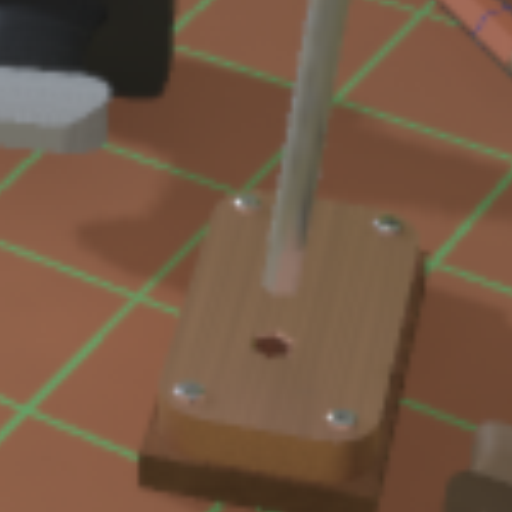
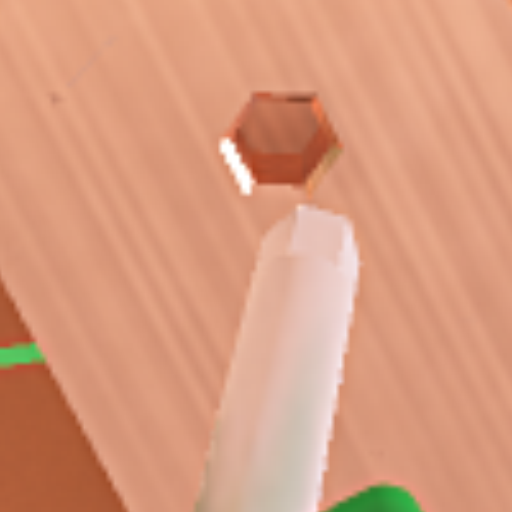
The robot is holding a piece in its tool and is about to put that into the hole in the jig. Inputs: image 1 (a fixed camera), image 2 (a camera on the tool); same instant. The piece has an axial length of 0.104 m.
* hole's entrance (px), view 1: (272, 344)
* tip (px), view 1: (280, 285)
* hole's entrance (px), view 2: (281, 146)
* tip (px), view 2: (311, 248)
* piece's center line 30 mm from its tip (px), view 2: (274, 422)
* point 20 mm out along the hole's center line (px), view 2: (288, 251)
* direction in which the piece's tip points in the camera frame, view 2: [0.18, -0.38, 0.91]
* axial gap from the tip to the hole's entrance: 9.4 mm
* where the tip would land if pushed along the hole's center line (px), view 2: (307, 199)
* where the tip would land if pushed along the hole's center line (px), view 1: (276, 330)
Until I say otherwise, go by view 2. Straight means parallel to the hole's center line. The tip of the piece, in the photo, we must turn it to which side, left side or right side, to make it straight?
left
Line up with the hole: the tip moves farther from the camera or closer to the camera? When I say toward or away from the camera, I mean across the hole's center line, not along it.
closer
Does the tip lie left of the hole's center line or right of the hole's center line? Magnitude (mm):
right, 1.3 mm
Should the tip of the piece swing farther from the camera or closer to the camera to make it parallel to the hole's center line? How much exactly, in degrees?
closer, 2°
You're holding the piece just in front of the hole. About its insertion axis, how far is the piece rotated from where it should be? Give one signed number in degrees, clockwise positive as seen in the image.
+12°
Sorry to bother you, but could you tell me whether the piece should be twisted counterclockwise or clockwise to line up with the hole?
Counterclockwise
